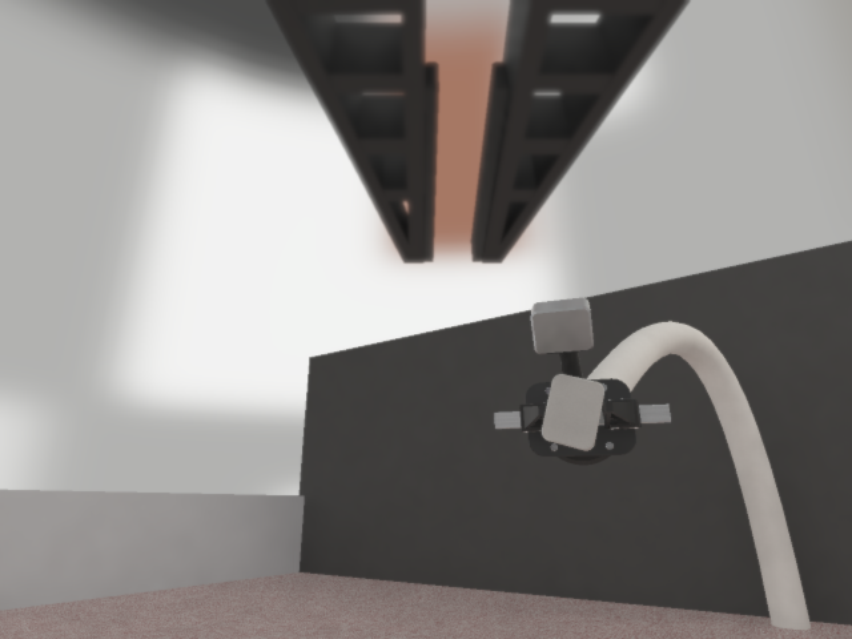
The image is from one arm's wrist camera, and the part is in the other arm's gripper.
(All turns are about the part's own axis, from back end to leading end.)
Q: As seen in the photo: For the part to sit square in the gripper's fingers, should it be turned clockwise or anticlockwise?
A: Anticlockwise
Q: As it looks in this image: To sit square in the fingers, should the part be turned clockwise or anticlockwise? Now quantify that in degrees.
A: Anticlockwise, 17°
